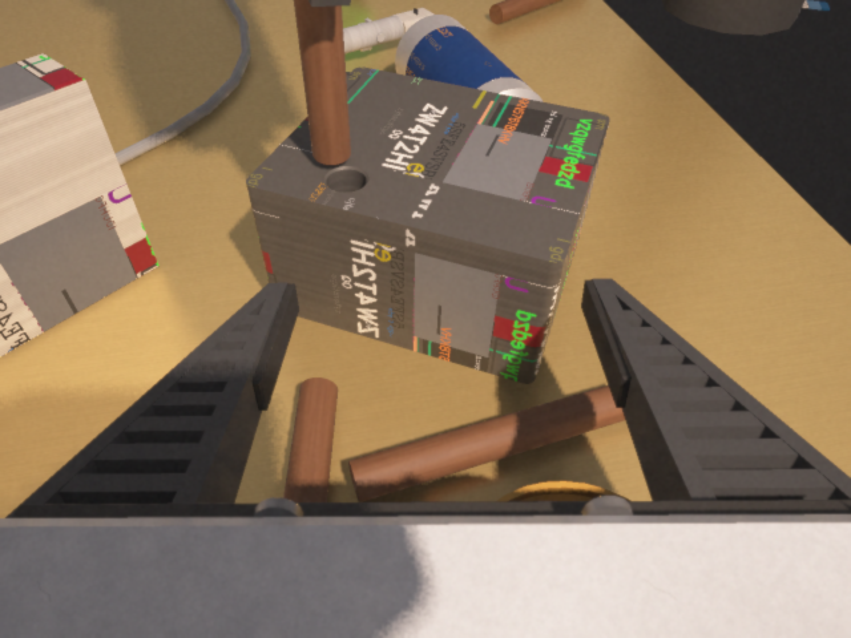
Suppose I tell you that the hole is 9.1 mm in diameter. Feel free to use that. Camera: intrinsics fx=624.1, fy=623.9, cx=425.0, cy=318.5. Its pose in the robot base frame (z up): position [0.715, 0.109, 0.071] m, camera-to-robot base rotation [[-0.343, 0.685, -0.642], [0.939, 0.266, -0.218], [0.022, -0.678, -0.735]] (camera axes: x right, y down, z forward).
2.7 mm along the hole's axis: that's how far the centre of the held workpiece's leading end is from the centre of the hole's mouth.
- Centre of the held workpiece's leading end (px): (331, 152)
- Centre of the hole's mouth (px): (346, 178)
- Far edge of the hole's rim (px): (345, 167)
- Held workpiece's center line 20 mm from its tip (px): (324, 72)
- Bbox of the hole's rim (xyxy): [326, 167, 366, 190]
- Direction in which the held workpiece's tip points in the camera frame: [-0.04, 0.61, 0.79]
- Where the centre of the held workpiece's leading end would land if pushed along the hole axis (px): (332, 162)
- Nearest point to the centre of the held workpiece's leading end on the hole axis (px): (345, 168)
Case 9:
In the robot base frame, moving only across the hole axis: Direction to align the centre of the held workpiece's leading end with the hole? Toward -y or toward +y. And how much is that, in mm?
6 mm +y
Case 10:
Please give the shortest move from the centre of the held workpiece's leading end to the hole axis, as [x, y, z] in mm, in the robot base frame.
[4.7, 5.6, 0.0]
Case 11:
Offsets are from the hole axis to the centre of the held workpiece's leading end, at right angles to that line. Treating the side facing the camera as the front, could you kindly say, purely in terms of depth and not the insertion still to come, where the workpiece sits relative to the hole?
Behind it
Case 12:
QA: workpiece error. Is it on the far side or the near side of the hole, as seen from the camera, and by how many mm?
Far side, 7 mm
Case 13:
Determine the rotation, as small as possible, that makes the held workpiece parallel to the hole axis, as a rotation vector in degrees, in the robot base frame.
[3, -5, 0]
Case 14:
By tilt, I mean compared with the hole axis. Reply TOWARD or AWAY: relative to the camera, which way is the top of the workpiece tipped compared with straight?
TOWARD
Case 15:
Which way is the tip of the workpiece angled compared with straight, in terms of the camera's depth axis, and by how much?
Away from the camera, 5°
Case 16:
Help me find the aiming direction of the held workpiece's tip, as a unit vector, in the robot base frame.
[-0.08, -0.05, -1.00]
